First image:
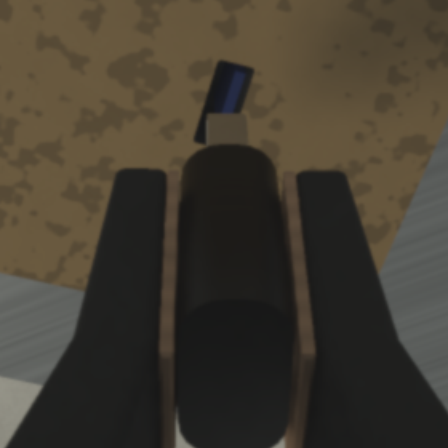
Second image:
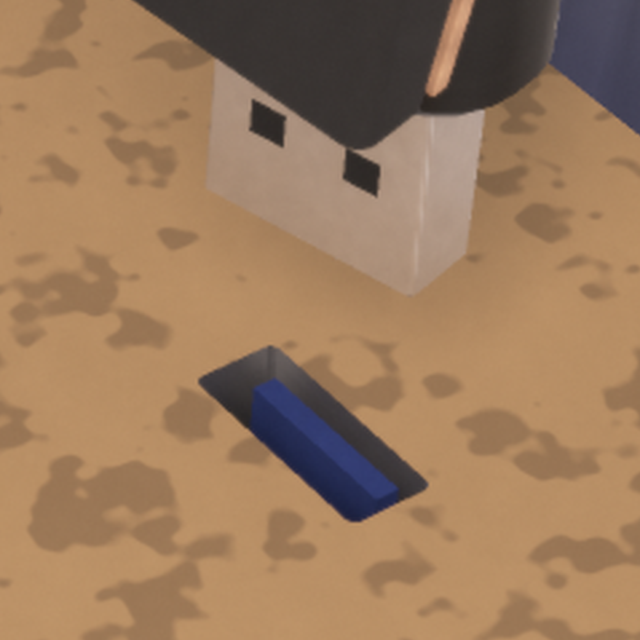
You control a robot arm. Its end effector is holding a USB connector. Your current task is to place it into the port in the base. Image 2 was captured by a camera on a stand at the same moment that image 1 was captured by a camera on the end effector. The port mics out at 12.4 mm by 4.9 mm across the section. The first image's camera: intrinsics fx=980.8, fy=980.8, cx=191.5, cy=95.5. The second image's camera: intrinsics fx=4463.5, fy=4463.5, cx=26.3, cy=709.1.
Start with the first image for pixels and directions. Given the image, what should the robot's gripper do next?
Turn the USB connector 15 degrees clockwise, as seen from its rear end. Then guide it straight in.
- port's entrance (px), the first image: (223, 105)
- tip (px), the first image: (225, 158)
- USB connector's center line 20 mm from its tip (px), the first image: (229, 261)
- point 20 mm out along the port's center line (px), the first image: (226, 189)
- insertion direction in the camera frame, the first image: [0.01, -0.45, 0.89]
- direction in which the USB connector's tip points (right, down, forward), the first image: [0.01, -0.45, 0.89]
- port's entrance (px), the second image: (312, 432)
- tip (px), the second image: (334, 222)
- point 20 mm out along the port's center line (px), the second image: (345, 102)
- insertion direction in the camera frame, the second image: [-0.03, 0.70, 0.72]
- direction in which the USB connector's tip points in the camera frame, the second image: [-0.03, 0.70, 0.72]
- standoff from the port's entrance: 13.1 mm
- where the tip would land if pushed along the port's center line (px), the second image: (312, 432)
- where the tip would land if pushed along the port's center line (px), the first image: (223, 106)
